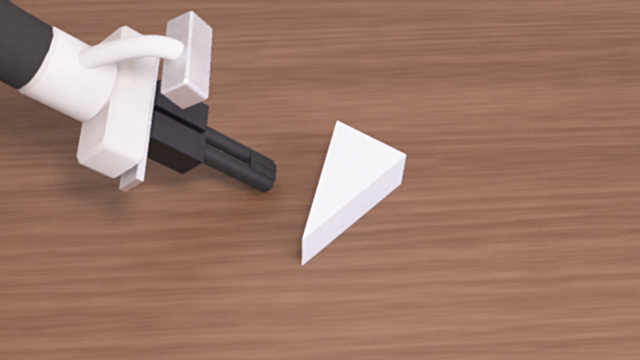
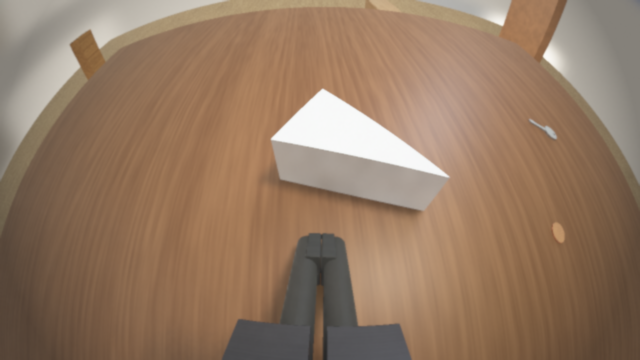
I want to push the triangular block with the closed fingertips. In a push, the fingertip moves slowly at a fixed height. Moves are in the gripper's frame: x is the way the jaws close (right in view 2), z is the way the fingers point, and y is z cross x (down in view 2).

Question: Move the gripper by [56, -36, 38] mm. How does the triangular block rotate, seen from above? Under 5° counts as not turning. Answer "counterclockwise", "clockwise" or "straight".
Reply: counterclockwise

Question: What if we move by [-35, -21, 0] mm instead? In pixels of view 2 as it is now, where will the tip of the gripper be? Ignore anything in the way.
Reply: [260, 211]

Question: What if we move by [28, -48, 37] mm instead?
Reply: [364, 158]
